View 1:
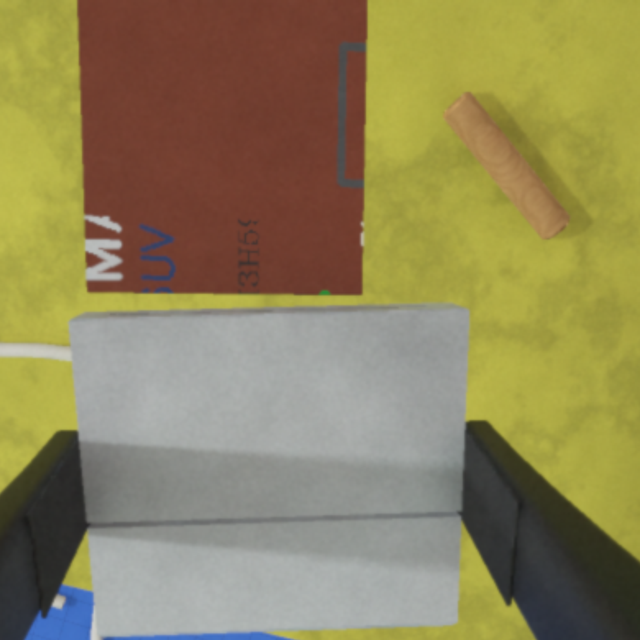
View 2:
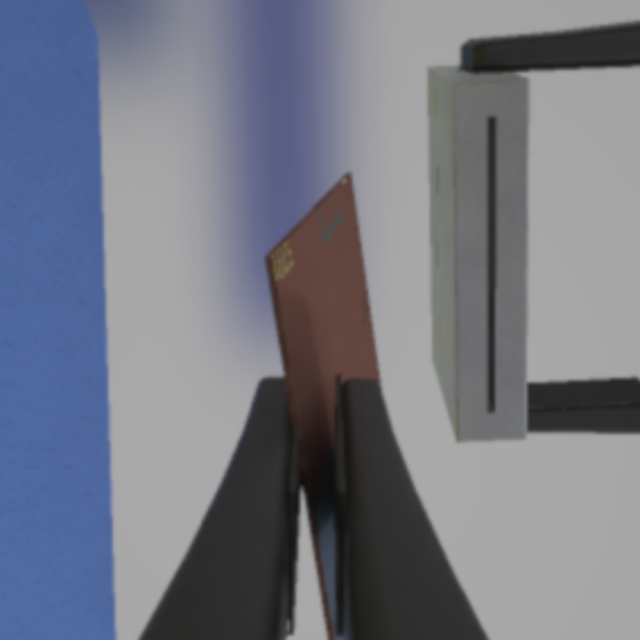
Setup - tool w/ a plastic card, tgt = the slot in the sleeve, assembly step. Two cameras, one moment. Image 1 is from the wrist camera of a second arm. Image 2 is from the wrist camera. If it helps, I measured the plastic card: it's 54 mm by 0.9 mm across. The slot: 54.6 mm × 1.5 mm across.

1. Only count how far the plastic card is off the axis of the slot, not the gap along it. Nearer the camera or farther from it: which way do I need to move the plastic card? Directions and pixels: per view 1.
Nearer the camera.
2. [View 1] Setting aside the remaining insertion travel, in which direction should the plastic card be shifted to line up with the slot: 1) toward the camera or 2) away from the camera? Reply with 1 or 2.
1
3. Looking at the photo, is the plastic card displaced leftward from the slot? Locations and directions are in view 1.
Yes
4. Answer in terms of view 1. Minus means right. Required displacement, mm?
-7.6 mm
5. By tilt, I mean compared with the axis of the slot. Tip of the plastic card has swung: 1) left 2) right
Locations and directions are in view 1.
1
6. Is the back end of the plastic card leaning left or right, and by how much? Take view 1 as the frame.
Right, 1.8°
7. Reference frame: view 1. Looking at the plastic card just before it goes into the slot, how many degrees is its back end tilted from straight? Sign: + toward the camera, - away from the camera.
-6.9°
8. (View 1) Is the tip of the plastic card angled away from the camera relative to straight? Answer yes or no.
no
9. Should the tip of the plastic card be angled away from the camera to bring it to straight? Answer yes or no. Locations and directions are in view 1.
yes
